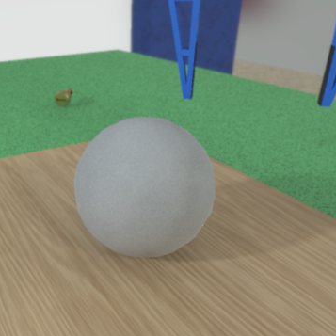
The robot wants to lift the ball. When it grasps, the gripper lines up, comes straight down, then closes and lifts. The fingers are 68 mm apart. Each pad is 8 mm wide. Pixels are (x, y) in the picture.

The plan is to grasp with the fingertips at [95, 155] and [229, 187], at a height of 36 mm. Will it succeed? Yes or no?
Yes
